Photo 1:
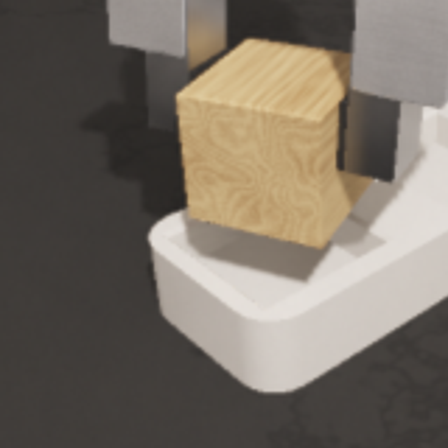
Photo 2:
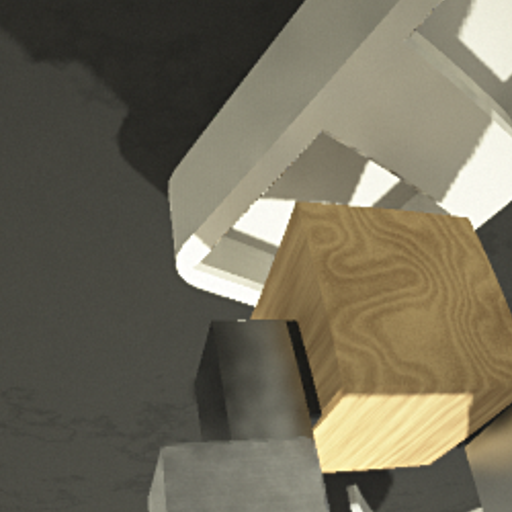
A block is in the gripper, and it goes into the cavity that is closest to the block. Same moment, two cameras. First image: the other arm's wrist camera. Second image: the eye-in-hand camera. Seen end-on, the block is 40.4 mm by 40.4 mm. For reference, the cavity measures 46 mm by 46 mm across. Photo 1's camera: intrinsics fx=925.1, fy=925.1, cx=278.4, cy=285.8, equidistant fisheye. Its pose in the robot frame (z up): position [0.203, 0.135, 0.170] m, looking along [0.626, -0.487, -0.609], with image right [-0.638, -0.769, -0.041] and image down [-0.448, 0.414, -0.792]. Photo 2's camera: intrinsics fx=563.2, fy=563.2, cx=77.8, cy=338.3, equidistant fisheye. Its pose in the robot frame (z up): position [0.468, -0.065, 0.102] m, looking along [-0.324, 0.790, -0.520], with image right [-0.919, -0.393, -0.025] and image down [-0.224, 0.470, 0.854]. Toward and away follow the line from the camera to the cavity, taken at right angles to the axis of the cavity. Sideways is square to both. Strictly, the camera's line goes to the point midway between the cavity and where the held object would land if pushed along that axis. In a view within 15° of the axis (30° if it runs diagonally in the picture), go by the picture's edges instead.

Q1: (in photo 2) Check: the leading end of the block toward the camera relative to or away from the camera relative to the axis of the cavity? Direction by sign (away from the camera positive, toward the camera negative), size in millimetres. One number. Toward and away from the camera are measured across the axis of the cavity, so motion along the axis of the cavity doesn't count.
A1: -2
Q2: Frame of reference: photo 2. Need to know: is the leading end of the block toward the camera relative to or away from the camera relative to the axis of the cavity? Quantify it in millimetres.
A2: 2 mm toward
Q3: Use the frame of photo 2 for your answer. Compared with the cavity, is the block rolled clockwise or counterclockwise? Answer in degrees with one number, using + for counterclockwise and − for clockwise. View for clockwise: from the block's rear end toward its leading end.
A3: 24.6
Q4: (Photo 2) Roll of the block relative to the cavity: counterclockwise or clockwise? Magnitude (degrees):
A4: 24.6° counterclockwise
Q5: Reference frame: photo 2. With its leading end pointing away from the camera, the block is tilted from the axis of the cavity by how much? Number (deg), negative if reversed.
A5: 0.0
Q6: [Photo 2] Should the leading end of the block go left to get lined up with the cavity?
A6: Yes
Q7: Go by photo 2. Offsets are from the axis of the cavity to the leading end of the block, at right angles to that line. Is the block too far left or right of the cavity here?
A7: right
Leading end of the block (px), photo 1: [285, 198]
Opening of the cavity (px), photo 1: [276, 235]
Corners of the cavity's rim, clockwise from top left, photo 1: [167, 234], [286, 178], [388, 238], [265, 305]
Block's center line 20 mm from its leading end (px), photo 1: [283, 137]
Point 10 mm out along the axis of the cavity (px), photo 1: [275, 207]
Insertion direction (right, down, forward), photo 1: [0.04, 0.79, 0.61]
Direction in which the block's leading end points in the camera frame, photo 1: [0.04, 0.79, 0.61]
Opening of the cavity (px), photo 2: [330, 241]
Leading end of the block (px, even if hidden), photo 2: [354, 269]
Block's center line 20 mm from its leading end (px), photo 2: [376, 347]
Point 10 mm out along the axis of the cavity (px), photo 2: [340, 274]
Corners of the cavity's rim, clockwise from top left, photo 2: [324, 136], [454, 218], [331, 314], [199, 266]
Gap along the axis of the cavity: 11 mm
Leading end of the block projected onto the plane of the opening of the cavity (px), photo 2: [341, 231]
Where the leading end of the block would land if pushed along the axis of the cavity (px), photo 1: [287, 230]
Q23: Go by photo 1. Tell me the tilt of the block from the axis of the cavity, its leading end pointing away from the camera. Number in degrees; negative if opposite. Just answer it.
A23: 0.0
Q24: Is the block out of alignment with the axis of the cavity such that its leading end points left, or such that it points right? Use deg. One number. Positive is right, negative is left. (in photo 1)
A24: 0.0
